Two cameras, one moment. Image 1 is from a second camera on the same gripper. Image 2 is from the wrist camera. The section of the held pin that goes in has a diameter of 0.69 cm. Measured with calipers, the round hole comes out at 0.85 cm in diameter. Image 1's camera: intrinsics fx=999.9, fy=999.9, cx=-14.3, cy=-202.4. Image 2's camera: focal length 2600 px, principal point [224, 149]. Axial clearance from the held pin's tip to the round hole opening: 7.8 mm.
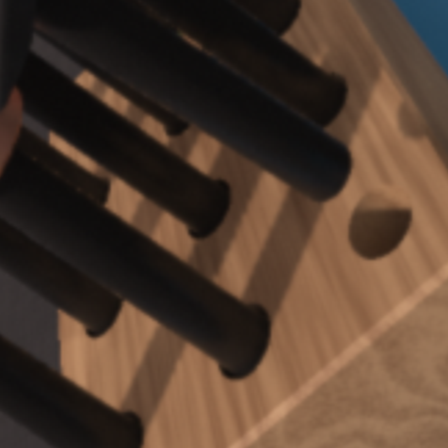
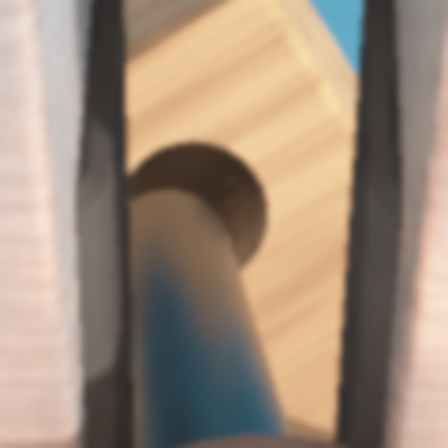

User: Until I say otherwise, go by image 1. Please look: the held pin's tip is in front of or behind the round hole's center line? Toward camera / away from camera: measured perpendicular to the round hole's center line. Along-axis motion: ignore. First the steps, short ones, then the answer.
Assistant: Image 1: leading end at [326, 170], round hole at [379, 220]
Image 2: leading end at [166, 254], round hole at [193, 214]
Let g be the gap along the axis, d the offset away from image 1's camera, and s the offset downward in image 1
s ≈ -0.9 mm
In image 1 it looks 6.6 mm out along the axis: 0.78 g + 0.63 d = 6.6
In image 2 it looks 2.2 mm out along the axis: 0.26 g + 0.82 d + 0.51 s = 2.2
Solving: g = 7.9 mm, d = 0.8 mm
=> Behind

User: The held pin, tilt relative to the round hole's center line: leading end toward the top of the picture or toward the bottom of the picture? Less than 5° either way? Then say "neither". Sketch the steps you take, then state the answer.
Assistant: Leading end at [326, 170]
30 mm back along its center line: [106, 29]
If it were straight, that would be at [108, 10]
The difference has a component of 16.1 px toward the bottom of the picture
At about 10.17 px/mm, that's 16.1 / 10.17 = 1.6 mm
Its rear end leans asin(1.6 / 30) = 3° that way, so its leading end points toward the top of the picture
=> neither

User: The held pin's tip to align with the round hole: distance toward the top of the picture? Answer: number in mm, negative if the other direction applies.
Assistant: -0.9

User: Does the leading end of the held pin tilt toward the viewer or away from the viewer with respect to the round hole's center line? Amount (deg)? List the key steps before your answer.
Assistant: Leading end at [326, 170]
30 mm back along its center line: [106, 29]
If it were straight, that would be at [108, 10]
The difference has a component of 8.6 px toward the viewer
At about 3.98 px/mm, that's 8.6 / 3.98 = 2.2 mm
Its rear end leans asin(2.2 / 30) = 4° that way, so its leading end points away from the viewer
=> Away, 4°
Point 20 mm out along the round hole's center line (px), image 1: [238, 117]
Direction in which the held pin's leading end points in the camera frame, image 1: [0.80, 0.55, 0.24]
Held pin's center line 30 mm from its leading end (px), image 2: [204, 430]
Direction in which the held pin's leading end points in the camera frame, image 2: [-0.07, -0.21, 0.98]
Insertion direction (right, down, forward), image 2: [0.01, -0.23, 0.97]
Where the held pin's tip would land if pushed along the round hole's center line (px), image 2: [171, 216]
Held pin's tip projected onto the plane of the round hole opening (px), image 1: [379, 209]
